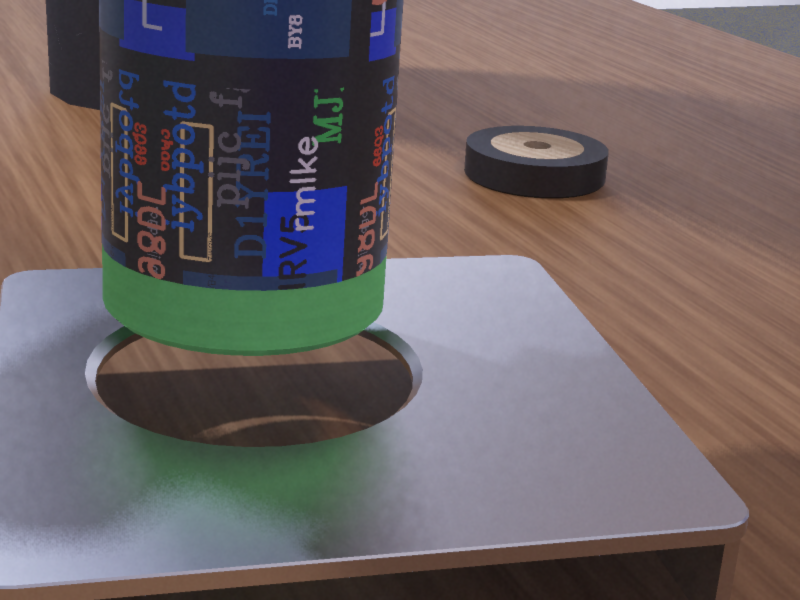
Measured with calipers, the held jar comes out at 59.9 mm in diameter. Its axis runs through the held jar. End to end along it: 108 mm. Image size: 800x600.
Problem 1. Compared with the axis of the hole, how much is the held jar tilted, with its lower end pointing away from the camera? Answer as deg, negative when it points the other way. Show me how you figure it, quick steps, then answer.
If it were straight, the held jar would be seen about 67° from end-on
It's seen about 69° from end-on
Its rear end leans 69 - 67 = 2° further from the camera, so its lower end points nearer to the camera
So: -2

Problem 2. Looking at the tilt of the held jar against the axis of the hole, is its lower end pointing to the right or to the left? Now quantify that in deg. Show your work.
Lower end at (244, 305)
50 mm back along its center line: (251, 75)
If it were straight, that would be at (246, 77)
The difference has a component of 4.1 px to the right
At about 4.97 px/mm, that's 4.1 / 4.97 = 0.8 mm
Its rear end leans asin(0.8 / 50) = 1° that way, so its lower end points to the left
So: 1° left

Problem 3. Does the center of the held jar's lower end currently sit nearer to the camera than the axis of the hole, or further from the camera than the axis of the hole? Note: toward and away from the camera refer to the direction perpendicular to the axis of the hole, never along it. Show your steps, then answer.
Lower end at (244, 305), hole at (256, 365)
Gap along the axis ≈ 10.8 mm
Pushed straight in, it lands at (244, 350)
Its miss has a component of 14.6 px further from the camera
Scale that way ≈ 1.99 px/mm
Offset = 14.6 / 1.99 = 7.3 mm
So: Further

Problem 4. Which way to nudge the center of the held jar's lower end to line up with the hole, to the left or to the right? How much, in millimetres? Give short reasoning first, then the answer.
Lower end at (244, 305), hole at (256, 365)
Gap along the axis ≈ 10.8 mm
Pushed straight in, it lands at (244, 350)
Its miss has a component of 12.3 px to the left
Scale that way ≈ 4.64 px/mm
Offset = 12.3 / 4.64 = 2.7 mm
So: 2.7 mm right

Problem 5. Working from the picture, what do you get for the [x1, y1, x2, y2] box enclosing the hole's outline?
[96, 303, 412, 441]

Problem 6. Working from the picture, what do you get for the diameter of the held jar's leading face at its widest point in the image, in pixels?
260

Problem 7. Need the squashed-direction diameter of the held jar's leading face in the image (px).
93

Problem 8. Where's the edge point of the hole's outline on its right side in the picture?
(412, 365)

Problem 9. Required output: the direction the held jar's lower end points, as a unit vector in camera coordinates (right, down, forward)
[-0.07, 0.94, 0.34]
